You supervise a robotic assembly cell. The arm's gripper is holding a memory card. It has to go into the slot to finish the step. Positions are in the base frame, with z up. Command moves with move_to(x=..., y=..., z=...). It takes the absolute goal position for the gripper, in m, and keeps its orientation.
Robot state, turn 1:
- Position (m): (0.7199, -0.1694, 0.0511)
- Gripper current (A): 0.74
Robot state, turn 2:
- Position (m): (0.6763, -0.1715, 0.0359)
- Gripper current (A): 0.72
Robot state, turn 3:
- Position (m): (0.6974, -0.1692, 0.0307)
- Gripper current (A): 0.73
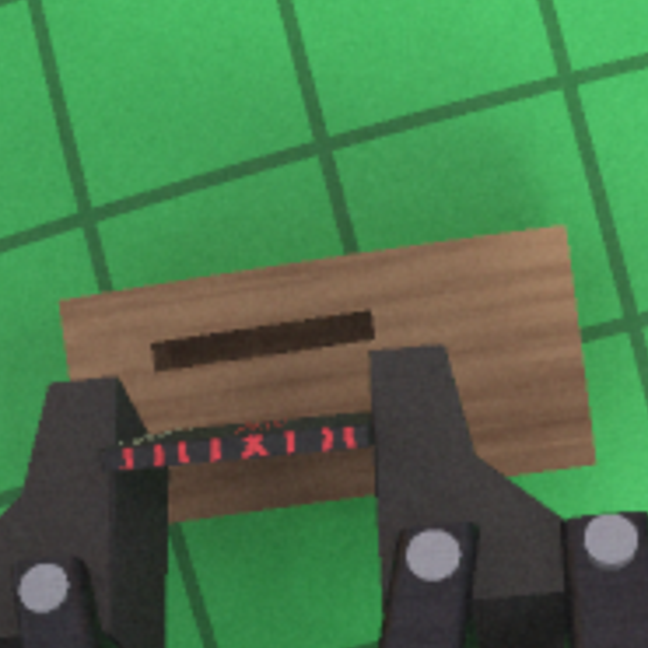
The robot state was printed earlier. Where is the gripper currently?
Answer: (0.6974, -0.1692, 0.0307)
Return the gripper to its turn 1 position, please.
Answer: move_to(x=0.7199, y=-0.1694, z=0.0511)
